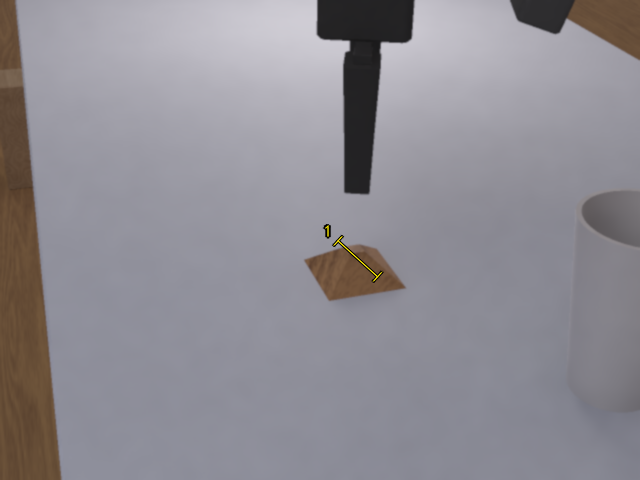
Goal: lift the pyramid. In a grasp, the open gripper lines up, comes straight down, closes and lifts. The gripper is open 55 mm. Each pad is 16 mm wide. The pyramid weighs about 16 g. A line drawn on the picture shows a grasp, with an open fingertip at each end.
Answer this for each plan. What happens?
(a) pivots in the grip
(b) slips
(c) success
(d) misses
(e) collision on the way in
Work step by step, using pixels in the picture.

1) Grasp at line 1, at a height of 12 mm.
Open fingertips: (338, 240) and (377, 276)
Way in: clear.
The fingers overlap it by 8 mm from their tips.
They meet a corner or a slope.
That's too steep for friction to hold.
Answer: b
